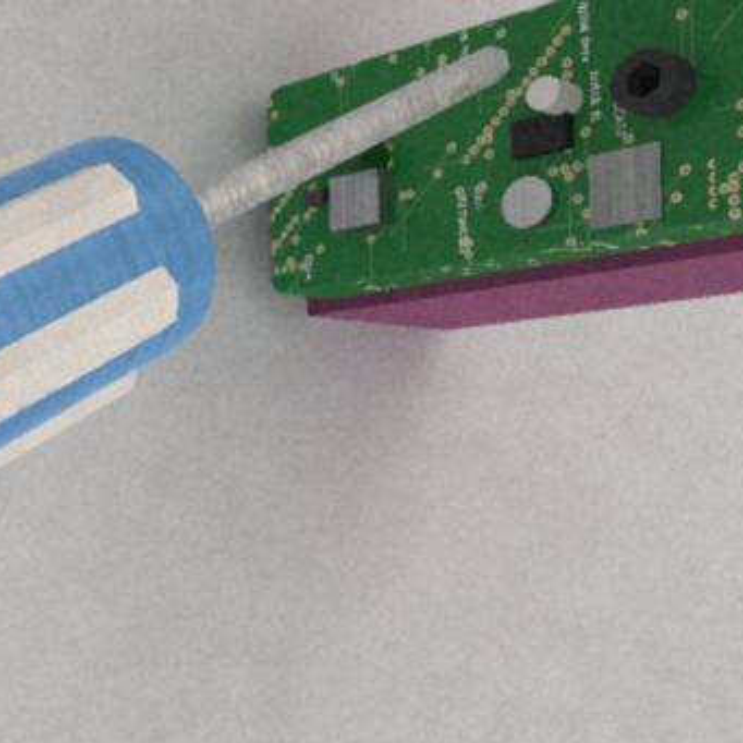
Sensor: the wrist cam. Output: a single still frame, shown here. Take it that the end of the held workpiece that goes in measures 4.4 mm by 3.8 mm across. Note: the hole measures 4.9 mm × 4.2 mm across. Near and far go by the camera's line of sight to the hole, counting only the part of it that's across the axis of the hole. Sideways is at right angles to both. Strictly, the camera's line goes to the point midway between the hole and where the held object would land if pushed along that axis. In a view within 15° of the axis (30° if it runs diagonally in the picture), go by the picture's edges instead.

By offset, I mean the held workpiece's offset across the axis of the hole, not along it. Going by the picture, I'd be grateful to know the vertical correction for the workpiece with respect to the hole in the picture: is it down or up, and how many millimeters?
Up, 3.8 mm
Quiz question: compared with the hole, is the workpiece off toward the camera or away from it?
Away from it
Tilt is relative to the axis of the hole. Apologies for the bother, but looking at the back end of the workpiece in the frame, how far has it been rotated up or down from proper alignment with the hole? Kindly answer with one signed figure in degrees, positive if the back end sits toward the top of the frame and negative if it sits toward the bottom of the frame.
-19.8°
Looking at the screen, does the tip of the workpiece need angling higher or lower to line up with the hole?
Lower
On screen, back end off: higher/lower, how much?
Lower, 19.8°
